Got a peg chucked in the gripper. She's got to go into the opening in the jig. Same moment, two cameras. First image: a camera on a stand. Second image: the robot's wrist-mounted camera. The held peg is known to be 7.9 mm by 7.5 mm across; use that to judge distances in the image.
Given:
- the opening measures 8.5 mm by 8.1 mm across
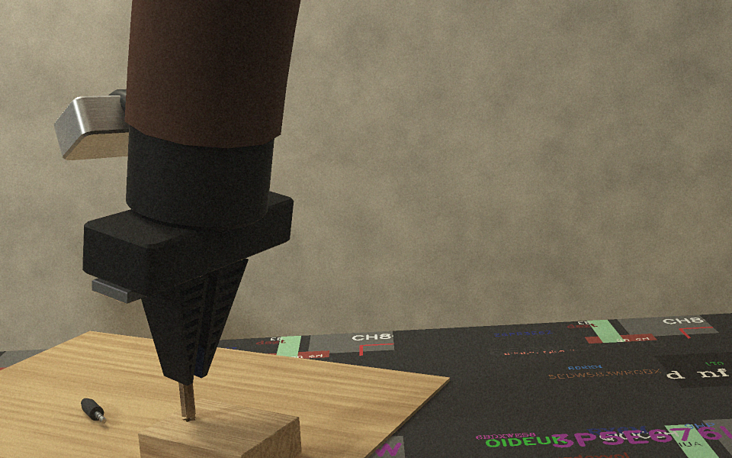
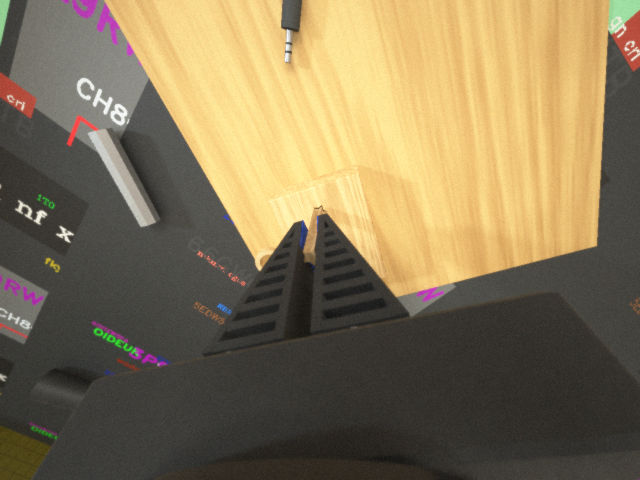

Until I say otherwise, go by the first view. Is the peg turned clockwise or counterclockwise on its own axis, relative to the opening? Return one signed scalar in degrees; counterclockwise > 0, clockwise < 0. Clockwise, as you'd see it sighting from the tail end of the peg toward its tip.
0
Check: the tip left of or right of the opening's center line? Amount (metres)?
0.000 m
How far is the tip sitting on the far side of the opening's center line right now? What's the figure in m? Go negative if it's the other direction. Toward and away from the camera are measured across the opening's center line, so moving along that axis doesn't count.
0.000
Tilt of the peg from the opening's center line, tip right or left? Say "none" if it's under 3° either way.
none
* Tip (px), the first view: (189, 416)
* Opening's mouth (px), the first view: (189, 419)
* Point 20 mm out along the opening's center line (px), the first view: (186, 385)
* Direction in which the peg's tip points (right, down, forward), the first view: [0.05, 0.98, 0.21]
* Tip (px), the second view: (319, 212)
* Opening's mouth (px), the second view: (319, 211)
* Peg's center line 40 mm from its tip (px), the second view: (313, 247)
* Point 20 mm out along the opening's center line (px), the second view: (317, 226)
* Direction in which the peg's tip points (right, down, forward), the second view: [0.07, -0.46, 0.88]
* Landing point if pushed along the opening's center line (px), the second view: (319, 211)
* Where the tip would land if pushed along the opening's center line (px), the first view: (189, 419)
